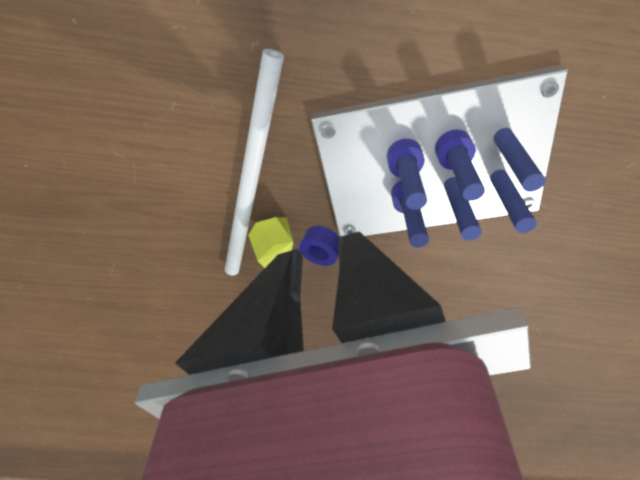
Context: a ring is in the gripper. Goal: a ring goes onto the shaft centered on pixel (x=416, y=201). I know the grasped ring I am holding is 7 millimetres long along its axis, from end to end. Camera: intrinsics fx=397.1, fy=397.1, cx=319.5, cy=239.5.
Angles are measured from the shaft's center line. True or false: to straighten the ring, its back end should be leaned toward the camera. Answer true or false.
true
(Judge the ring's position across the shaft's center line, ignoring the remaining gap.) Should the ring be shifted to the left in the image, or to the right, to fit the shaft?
It should be shifted to the right.
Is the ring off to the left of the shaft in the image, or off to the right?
It's off to the left.
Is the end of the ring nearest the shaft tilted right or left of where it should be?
right
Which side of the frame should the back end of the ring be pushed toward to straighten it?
Right
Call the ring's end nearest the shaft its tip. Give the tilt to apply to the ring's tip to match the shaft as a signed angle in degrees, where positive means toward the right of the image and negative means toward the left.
-20°
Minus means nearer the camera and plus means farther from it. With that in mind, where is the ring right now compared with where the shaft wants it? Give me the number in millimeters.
+7.2 mm
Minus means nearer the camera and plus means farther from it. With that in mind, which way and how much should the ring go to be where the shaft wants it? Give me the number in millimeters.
-7.2 mm
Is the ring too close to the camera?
No.
